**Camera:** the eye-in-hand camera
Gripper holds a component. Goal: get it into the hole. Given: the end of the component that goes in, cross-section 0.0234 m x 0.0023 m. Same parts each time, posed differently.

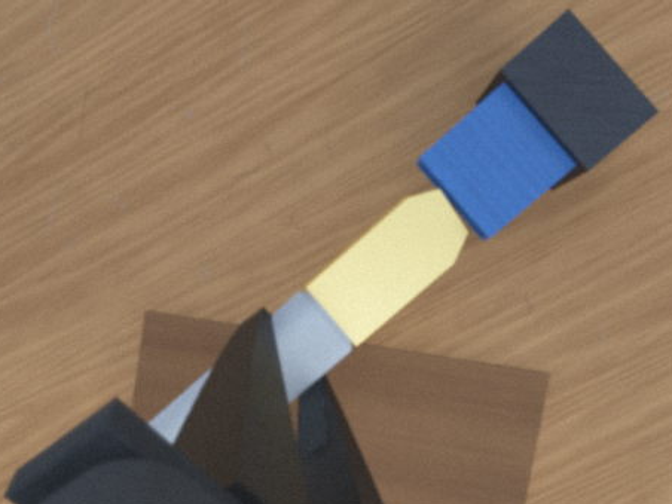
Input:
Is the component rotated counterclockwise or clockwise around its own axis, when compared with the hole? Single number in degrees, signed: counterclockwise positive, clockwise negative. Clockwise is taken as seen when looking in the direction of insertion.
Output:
-25

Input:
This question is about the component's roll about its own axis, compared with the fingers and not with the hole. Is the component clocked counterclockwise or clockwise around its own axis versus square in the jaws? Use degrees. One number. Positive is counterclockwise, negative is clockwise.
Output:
0

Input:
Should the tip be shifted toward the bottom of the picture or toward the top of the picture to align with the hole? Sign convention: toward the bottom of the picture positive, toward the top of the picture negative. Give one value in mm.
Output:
-2.3

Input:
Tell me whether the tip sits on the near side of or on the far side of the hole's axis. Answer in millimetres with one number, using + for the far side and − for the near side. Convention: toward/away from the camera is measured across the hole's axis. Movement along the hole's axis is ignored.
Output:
-2.3
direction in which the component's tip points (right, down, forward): [0.75, -0.65, -0.12]
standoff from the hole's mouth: 2.1 mm

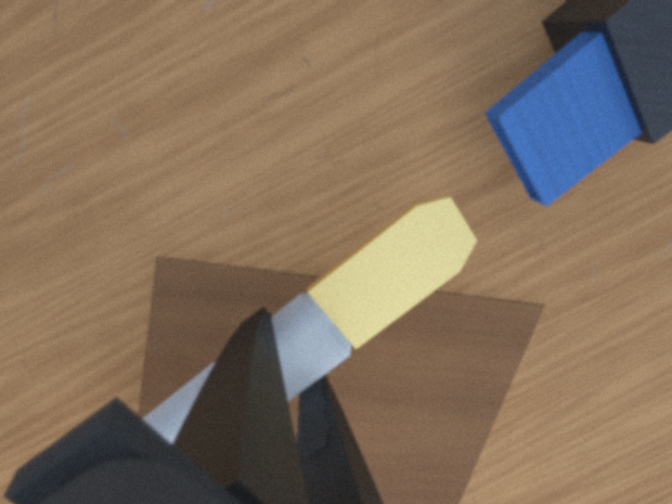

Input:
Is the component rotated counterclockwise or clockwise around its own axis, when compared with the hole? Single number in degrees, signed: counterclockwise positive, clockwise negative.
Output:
-1

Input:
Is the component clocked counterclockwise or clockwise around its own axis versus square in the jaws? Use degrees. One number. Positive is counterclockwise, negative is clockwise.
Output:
-4

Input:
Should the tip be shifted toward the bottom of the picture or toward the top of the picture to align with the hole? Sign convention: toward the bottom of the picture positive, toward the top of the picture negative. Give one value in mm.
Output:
-3.2
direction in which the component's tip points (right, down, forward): [0.77, -0.60, -0.20]
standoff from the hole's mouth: 18.4 mm
